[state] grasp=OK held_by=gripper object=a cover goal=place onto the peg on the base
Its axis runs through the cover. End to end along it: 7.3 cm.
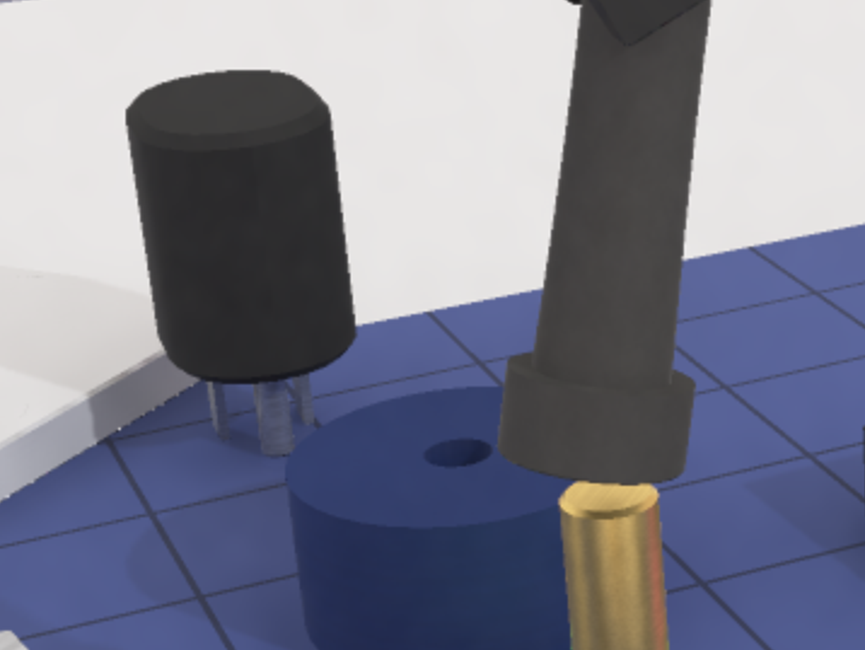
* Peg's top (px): (608,492)
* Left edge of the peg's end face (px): (565,496)
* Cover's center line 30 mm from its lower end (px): (628,147)
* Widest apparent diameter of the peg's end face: 87 px
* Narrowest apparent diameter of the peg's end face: 36 px
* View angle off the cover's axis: 76°
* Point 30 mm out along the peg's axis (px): (584,198)
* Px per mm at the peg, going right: 10.3
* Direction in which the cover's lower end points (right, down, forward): [-0.13, 0.97, 0.22]
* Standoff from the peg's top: 5 mm
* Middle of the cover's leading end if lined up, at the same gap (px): (604,443)
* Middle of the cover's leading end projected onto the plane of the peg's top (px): (595,509)
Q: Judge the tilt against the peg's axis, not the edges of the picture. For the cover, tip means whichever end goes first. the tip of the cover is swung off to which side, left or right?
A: left
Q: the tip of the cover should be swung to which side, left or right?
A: right
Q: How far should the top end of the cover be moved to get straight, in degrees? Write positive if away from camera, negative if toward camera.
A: -10°
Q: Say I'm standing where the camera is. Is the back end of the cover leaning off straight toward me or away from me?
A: Away
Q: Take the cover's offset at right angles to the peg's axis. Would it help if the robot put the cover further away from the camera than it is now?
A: Yes
